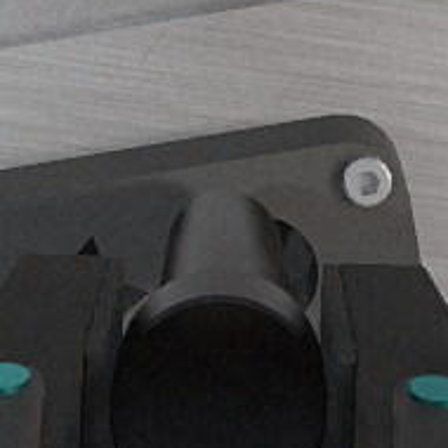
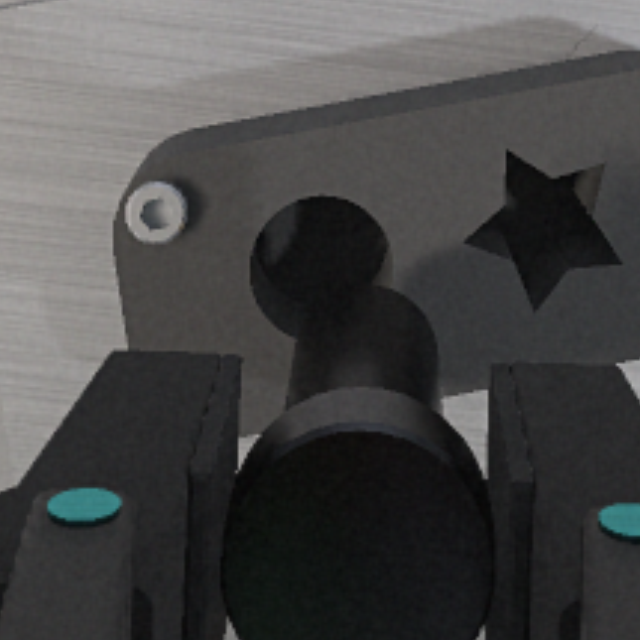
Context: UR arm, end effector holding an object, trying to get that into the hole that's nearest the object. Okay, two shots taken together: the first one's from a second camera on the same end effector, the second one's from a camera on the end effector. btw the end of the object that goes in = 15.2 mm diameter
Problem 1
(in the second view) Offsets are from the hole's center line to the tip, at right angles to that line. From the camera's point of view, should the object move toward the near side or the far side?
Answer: Toward the near side.
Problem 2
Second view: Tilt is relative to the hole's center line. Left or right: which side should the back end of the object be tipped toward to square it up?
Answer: Right
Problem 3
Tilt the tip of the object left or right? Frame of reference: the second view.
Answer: Left
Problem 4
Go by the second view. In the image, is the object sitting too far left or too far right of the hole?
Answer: Right
